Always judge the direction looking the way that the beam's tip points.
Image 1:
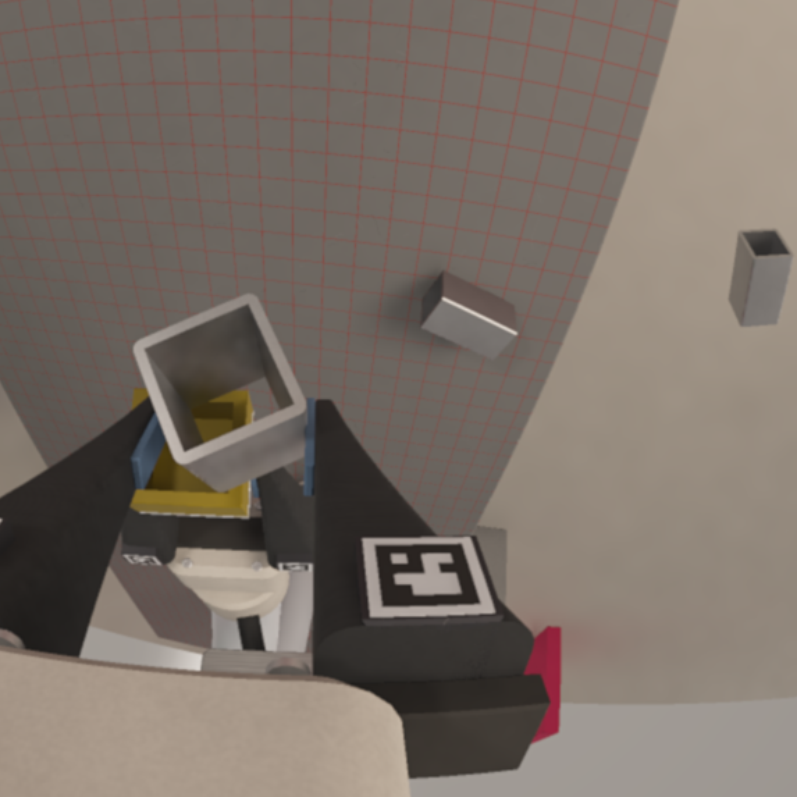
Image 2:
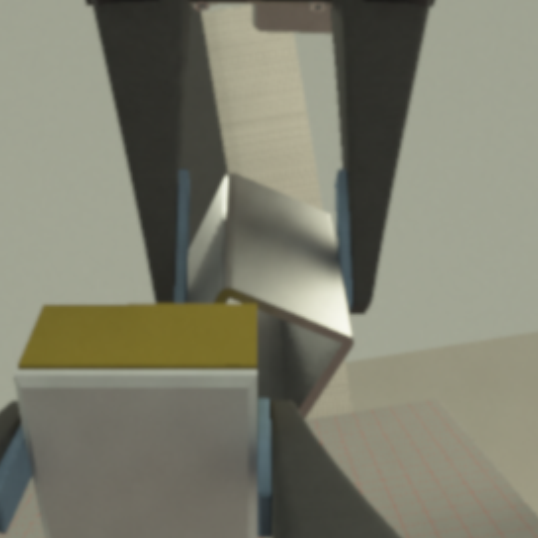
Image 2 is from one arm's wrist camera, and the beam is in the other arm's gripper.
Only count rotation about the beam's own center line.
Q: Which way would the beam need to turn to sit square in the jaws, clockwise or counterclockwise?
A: Clockwise

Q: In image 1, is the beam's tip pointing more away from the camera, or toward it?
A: Away
